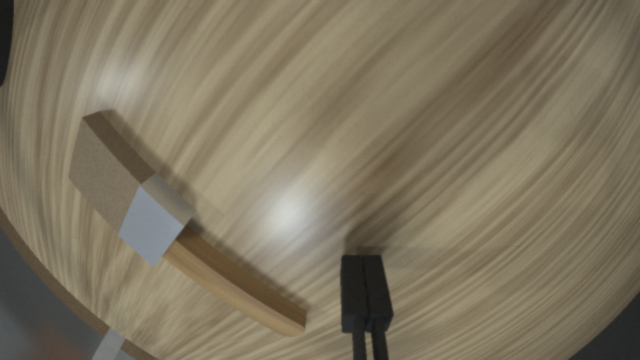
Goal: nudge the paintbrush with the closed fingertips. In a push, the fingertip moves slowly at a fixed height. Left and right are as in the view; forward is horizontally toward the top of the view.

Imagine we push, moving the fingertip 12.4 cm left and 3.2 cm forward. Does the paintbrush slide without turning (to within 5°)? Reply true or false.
false

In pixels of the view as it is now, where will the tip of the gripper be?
(111, 192)

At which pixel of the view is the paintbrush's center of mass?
(164, 233)
